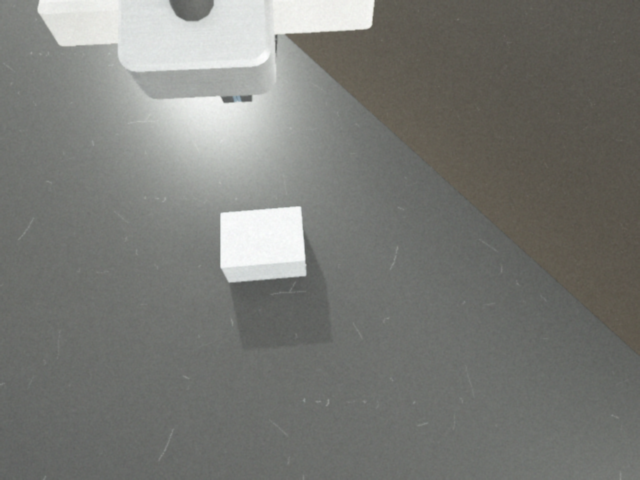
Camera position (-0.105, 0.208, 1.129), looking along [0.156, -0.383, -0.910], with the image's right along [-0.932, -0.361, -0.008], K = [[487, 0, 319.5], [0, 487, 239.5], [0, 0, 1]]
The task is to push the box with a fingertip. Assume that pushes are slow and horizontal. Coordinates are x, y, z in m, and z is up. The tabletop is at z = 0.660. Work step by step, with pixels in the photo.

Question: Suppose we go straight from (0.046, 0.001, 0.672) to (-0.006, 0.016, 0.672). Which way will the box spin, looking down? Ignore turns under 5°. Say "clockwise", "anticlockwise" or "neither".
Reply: Center of mass: (264, 245)
Path: (261, 206) to (301, 234)
Looking along the push, its line passes 0.035 m left of the center of mass.
Pushing on the left turns it clockwise.
Answer: clockwise
